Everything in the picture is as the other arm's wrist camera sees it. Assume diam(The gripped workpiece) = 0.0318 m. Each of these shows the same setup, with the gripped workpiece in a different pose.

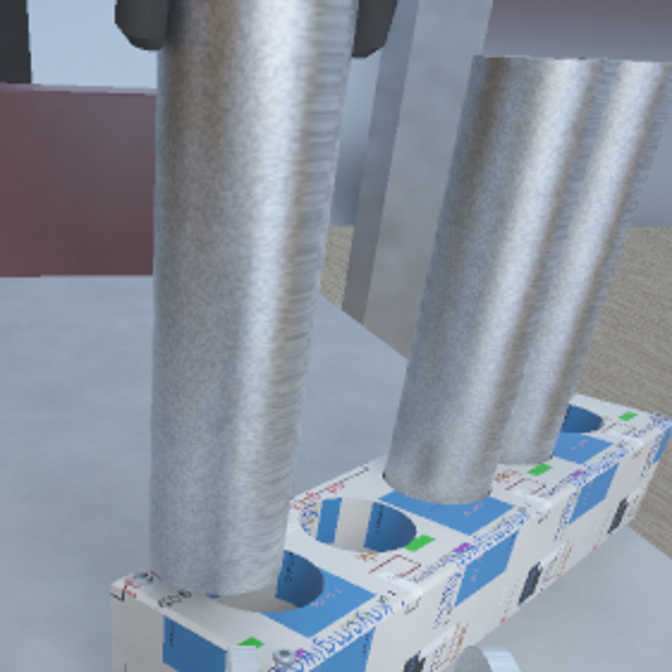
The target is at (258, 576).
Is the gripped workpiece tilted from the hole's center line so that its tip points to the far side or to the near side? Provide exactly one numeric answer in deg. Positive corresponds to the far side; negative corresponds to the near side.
0

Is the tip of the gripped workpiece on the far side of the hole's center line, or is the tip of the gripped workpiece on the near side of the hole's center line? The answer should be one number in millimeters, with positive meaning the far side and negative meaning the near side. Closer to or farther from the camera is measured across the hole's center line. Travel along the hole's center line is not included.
-6.2

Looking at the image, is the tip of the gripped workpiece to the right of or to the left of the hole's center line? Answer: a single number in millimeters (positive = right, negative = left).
-10.9

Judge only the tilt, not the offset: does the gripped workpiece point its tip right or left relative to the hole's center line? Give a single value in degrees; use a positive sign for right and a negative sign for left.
0

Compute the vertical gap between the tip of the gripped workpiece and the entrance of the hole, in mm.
7.2 mm

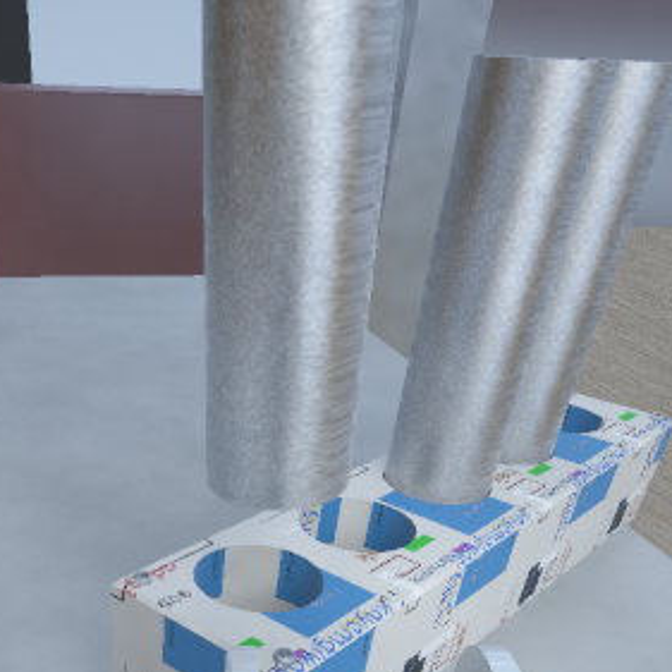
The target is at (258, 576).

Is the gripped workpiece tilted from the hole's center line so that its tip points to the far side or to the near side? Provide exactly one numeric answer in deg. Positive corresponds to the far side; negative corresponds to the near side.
2

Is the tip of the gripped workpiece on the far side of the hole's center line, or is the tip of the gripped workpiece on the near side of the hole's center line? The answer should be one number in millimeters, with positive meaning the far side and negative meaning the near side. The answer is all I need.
-3.3

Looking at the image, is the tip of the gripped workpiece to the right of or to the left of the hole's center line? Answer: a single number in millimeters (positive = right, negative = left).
1.5

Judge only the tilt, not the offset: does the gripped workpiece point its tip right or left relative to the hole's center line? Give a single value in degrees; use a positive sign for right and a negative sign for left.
4

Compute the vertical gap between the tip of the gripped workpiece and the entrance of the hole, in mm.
27.6 mm

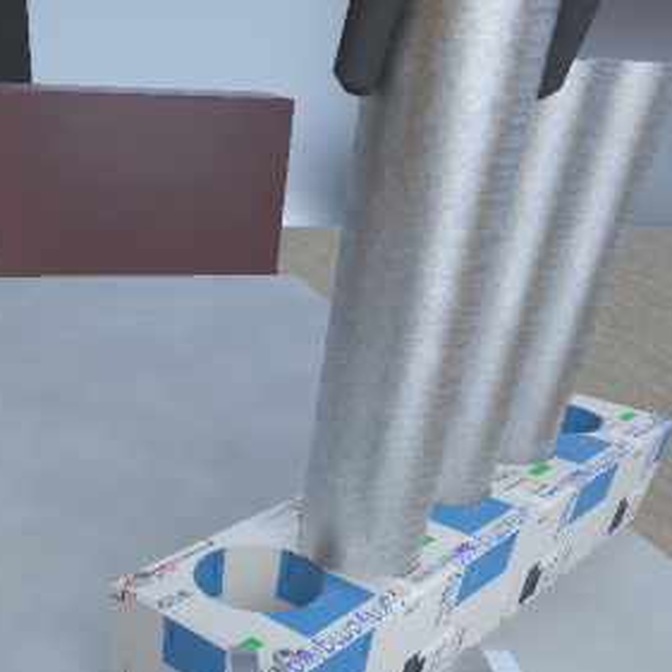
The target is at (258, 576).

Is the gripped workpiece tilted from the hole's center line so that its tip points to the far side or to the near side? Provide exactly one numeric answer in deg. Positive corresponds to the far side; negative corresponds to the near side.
0

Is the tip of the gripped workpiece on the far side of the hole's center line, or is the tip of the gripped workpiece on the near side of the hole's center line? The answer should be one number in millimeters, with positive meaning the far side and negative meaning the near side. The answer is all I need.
18.9

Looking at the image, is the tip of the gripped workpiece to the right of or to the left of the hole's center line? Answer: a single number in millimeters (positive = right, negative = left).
23.7

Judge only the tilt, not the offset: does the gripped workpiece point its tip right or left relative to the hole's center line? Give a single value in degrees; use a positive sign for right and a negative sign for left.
0

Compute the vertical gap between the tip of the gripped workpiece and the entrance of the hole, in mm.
1.9 mm

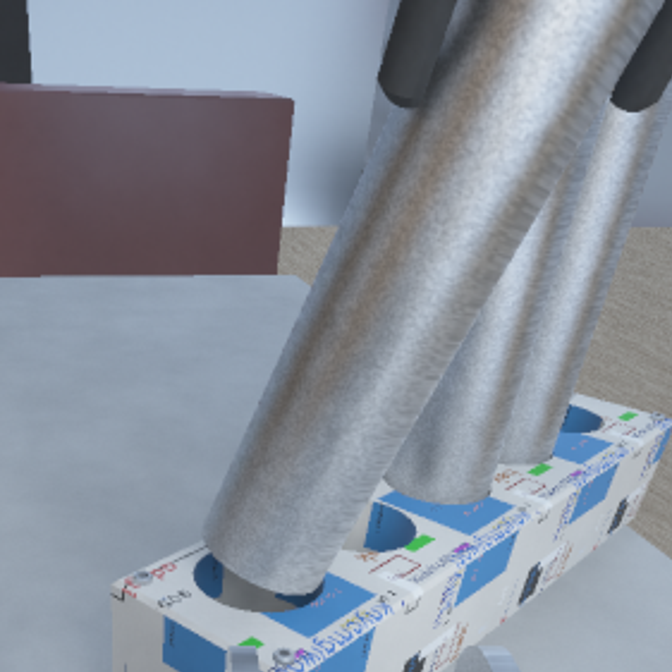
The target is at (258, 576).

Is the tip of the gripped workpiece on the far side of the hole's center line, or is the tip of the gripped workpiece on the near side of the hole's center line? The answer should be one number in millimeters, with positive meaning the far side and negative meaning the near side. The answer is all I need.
-0.2

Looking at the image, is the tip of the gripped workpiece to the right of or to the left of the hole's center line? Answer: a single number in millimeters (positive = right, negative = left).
0.1

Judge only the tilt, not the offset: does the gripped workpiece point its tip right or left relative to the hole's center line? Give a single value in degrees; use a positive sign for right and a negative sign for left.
-19

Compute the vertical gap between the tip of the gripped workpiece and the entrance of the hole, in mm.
6.5 mm

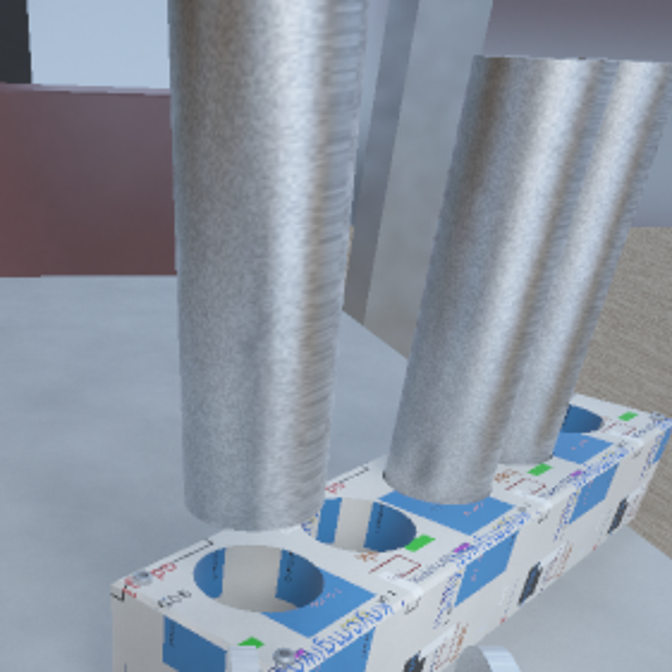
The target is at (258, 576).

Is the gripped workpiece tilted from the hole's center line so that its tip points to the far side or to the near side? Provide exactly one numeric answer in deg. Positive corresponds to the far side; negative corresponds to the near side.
2

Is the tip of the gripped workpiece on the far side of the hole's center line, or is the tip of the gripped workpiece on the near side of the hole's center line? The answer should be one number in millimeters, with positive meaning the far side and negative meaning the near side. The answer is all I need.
-4.4

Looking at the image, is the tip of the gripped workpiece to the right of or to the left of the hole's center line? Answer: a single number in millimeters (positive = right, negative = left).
-3.2

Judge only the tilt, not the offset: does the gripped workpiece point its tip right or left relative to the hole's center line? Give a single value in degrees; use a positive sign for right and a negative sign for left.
4

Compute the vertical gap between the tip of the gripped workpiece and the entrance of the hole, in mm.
23.0 mm

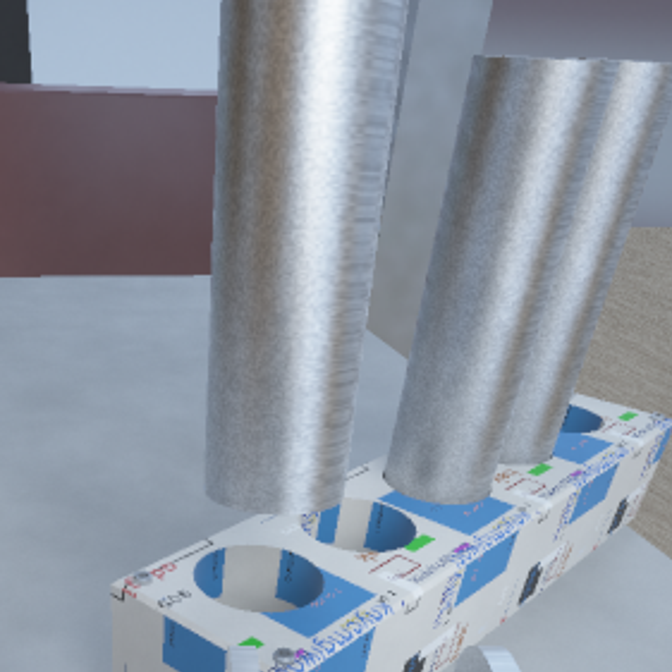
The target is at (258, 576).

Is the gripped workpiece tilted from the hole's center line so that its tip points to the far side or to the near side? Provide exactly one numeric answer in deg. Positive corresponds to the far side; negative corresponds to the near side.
-7

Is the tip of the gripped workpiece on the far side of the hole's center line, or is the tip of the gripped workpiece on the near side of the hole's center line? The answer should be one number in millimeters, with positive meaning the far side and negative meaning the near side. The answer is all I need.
-2.2

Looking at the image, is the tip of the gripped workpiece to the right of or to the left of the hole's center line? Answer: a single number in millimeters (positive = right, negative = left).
1.1

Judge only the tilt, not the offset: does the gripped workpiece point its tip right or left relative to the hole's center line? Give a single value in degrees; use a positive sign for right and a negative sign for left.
2

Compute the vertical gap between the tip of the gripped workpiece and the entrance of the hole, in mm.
23.6 mm

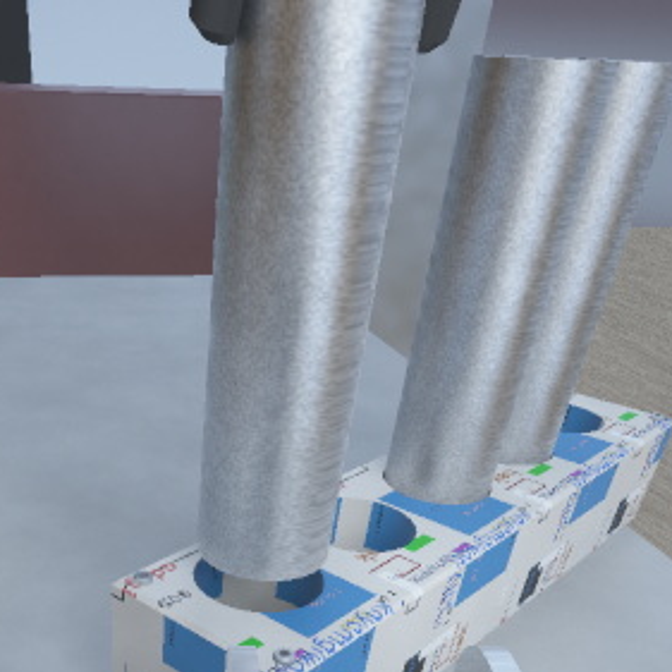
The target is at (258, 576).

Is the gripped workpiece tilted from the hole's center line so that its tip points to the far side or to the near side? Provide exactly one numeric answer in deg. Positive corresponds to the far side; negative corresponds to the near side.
0

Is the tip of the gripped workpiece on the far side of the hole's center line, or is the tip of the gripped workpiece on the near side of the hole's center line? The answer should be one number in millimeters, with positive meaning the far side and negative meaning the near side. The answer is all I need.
0.0

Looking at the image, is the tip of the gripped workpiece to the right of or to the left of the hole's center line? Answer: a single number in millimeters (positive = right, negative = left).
0.0

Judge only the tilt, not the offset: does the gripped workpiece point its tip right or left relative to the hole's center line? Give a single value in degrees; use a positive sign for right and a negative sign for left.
0

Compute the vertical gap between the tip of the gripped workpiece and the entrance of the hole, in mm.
8.2 mm

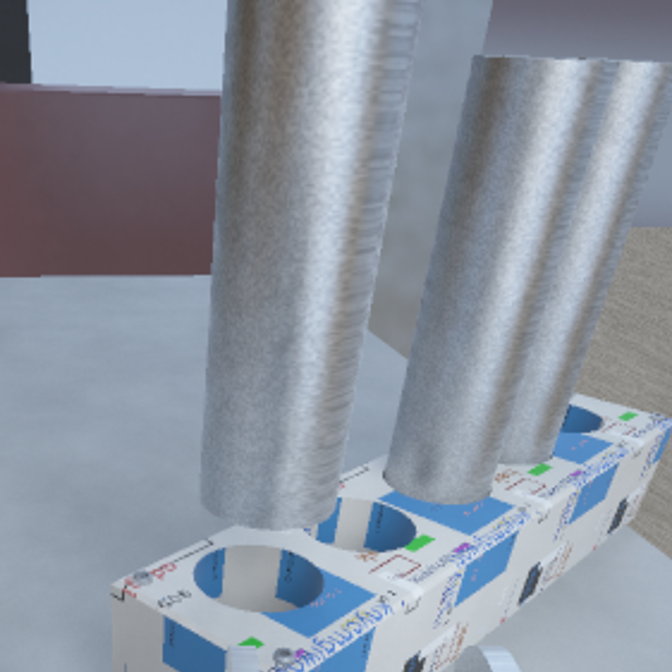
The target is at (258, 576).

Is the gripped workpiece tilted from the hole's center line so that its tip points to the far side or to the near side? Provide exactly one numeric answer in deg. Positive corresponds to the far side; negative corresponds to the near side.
0

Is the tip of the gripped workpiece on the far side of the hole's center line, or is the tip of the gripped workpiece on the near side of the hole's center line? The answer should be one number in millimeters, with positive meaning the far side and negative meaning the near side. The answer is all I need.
0.3

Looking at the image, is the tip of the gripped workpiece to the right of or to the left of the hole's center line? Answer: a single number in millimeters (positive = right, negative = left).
-0.1

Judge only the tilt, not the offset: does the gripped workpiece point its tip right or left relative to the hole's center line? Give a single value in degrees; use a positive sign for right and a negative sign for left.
0

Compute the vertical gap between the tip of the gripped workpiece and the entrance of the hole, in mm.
20.7 mm
